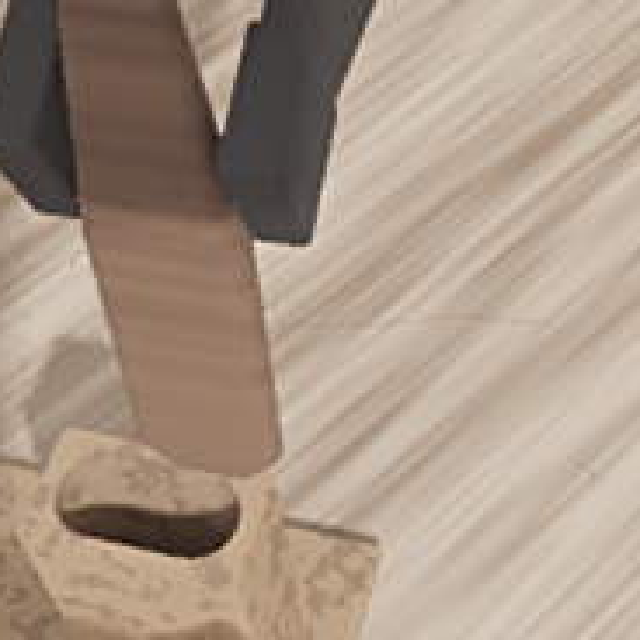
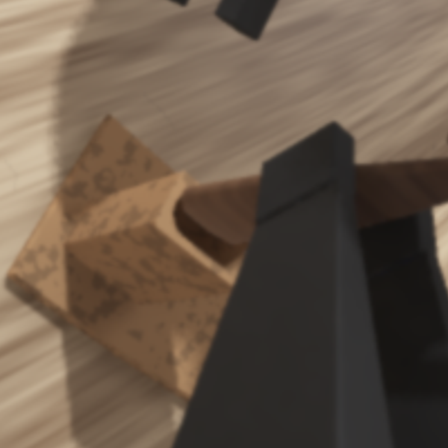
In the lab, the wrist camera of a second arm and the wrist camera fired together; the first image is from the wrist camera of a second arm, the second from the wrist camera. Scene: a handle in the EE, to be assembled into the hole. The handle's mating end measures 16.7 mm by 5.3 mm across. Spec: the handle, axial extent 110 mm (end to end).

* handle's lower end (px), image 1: (215, 462)
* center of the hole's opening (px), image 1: (147, 505)
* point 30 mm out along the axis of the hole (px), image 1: (94, 360)
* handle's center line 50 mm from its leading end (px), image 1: (142, 117)
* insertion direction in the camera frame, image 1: [0.04, 0.56, 0.82]
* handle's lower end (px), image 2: (200, 216)
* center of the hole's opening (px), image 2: (212, 232)
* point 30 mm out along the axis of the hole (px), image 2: (304, 209)
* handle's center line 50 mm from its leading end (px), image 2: (375, 192)
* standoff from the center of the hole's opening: 7.9 mm
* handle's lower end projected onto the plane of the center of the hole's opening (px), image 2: (179, 221)
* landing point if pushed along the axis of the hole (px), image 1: (224, 496)
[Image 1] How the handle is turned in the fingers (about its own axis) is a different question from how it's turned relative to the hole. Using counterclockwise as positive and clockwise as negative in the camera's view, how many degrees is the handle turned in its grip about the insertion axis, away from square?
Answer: -3°
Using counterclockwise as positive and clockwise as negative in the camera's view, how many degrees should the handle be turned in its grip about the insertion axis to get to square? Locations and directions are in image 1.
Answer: +3°
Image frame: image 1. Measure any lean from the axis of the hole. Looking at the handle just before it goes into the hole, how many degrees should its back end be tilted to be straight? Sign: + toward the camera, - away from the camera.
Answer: +5°
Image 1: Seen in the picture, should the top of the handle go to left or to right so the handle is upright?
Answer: left
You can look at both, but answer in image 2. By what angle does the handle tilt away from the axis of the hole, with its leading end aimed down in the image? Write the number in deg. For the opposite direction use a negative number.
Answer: -5
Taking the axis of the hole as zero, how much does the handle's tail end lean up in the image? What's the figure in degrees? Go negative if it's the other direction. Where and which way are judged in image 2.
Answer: -5
